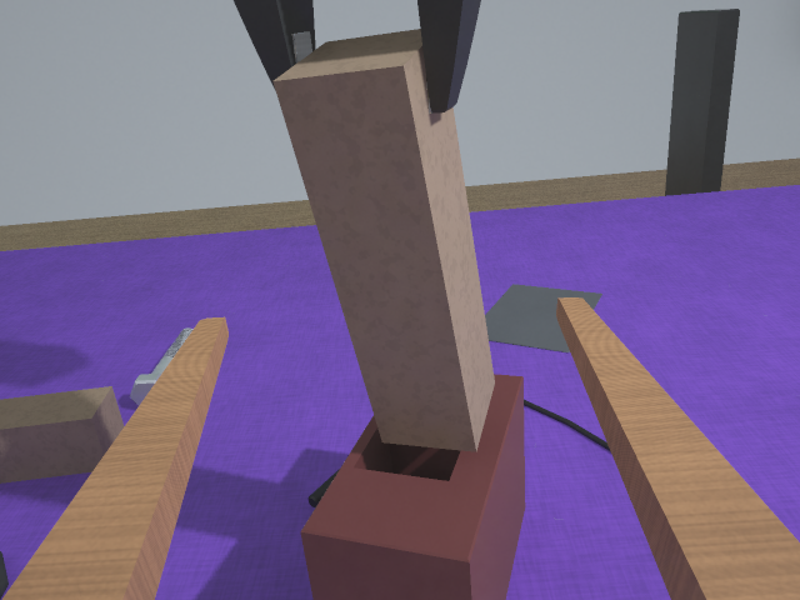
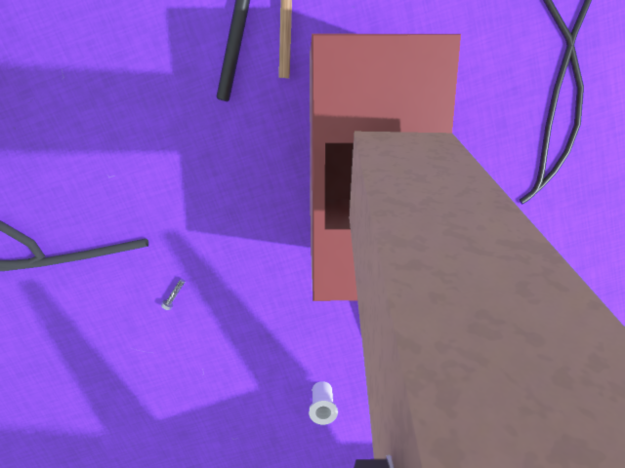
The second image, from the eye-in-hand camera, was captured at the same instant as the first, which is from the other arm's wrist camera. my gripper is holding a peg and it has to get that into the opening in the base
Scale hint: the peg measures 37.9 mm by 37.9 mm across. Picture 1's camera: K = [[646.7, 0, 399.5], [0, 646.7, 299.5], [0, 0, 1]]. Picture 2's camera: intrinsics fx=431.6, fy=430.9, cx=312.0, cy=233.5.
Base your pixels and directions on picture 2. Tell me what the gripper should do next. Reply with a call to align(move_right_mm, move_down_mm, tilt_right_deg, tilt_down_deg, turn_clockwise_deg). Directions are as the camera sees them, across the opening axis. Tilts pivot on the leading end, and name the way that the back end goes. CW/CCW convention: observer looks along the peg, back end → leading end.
align(-9.9, 6.4, 3, -12, -1)
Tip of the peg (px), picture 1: [440, 411]
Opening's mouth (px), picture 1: [414, 444]
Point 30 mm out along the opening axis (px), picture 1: [408, 380]
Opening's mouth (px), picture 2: [368, 187]
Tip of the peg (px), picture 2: [398, 177]
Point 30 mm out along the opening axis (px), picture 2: [380, 202]
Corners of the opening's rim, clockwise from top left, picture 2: [325, 142], [415, 142], [409, 228], [324, 229]
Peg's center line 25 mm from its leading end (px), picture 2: [408, 204]
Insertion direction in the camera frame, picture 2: [-0.02, -0.30, 0.96]
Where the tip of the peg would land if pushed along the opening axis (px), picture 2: [392, 172]
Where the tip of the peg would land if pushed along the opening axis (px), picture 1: [442, 438]
